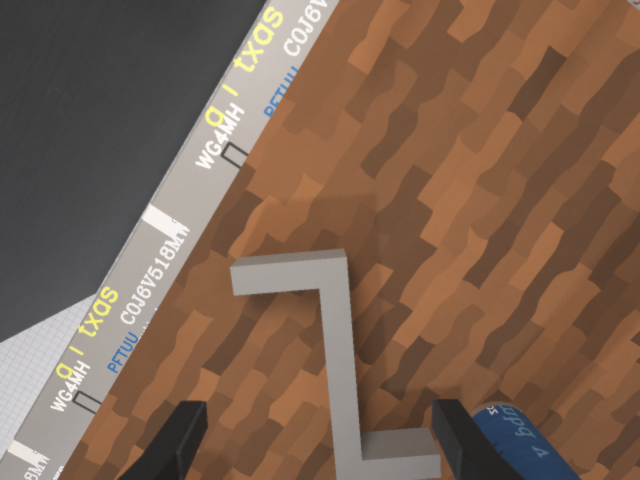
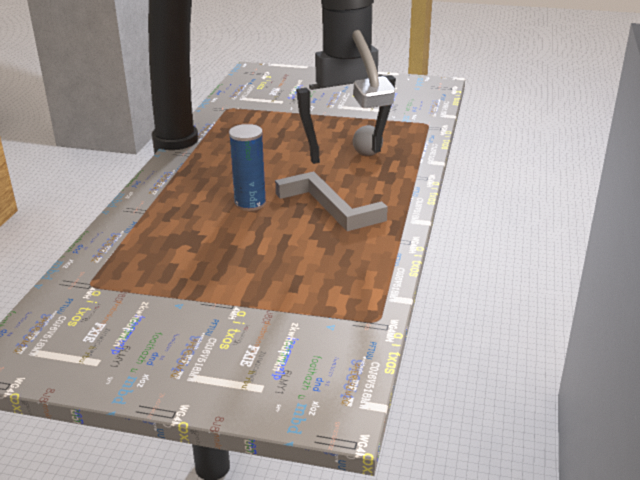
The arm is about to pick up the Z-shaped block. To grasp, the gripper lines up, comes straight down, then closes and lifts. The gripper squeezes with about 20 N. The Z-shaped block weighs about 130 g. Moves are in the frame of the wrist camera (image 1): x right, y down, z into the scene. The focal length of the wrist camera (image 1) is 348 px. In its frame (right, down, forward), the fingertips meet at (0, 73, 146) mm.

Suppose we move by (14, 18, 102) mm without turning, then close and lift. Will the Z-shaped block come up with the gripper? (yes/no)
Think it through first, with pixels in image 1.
Open fingertips: (273, 367) and (405, 367)
Their height above the table: 12 mm
Way in: clear.
The fingers overlap it by 15 mm from their tips.
Width at the pads: 19 mm
Once gripped, the pads press on it head-on.
Weight: about 130 g
Center of mass: (340, 367), 1 mm horizontally from the middle of where it's gripped
The pads can hold that.
Answer: yes

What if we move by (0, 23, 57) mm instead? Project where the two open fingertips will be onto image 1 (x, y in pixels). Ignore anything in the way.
(239, 404) and (400, 403)

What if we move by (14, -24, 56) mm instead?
(262, 323) and (424, 323)
